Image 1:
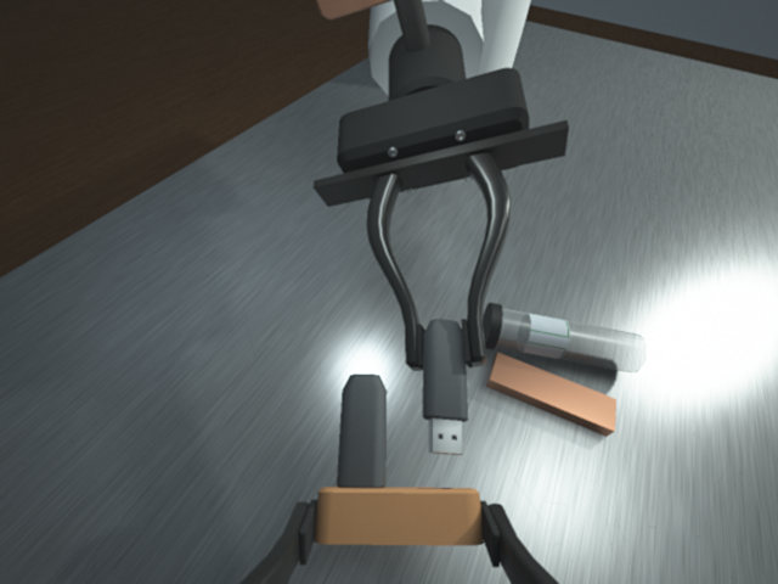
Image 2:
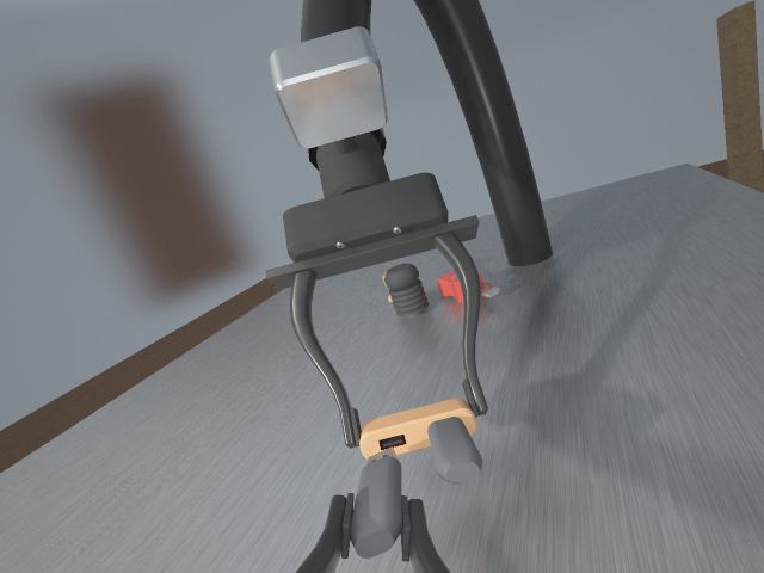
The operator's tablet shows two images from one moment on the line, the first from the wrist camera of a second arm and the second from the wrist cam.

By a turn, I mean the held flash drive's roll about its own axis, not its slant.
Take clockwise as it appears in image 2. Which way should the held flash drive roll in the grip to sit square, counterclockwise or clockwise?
Clockwise
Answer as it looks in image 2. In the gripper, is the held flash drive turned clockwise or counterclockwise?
Counterclockwise
